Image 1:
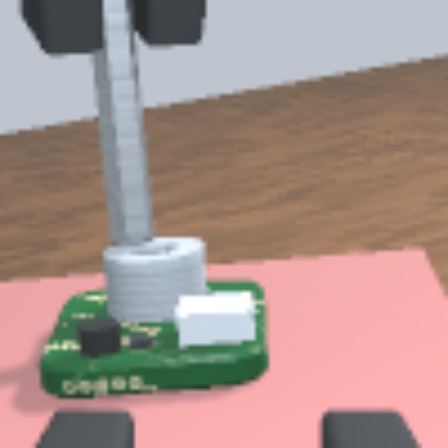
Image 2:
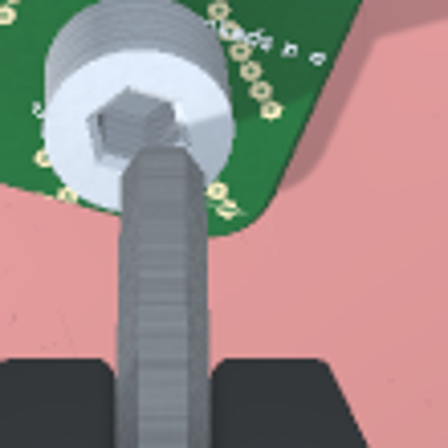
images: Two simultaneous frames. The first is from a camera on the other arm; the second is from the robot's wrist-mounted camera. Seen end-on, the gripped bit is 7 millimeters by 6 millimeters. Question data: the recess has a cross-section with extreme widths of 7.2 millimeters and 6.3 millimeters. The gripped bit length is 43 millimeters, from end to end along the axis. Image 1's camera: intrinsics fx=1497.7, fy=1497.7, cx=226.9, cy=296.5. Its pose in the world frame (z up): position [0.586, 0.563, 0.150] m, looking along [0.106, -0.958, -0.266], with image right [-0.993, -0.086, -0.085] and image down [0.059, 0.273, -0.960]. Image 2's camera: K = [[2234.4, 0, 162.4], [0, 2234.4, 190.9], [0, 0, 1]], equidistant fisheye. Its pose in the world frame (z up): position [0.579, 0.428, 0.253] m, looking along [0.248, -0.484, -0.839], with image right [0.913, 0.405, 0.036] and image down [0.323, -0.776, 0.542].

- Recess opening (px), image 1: (152, 248)
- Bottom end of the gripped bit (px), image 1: (133, 242)
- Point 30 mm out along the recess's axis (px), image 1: (132, 50)
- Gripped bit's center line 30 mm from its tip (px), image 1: (113, 46)
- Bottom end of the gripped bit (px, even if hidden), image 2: (163, 172)
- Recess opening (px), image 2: (138, 133)
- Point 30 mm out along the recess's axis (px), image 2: (150, 356)
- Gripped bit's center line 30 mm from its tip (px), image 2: (162, 441)
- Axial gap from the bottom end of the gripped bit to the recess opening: 1 mm
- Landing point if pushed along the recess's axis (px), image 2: (162, 169)
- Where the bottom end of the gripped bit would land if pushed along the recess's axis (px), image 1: (134, 246)

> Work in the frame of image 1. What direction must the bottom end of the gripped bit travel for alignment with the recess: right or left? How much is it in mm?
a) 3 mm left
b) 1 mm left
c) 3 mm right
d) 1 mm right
c

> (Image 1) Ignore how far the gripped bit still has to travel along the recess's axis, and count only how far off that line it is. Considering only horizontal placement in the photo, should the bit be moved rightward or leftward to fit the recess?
It should be moved rightward.

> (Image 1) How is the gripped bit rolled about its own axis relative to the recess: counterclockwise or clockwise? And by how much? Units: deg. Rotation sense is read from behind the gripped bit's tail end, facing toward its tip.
Counterclockwise, 20.0°

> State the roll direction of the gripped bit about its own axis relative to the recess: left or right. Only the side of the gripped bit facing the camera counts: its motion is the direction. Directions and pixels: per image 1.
Right

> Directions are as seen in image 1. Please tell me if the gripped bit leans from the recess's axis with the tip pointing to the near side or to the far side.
Near side

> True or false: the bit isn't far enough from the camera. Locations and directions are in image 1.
False
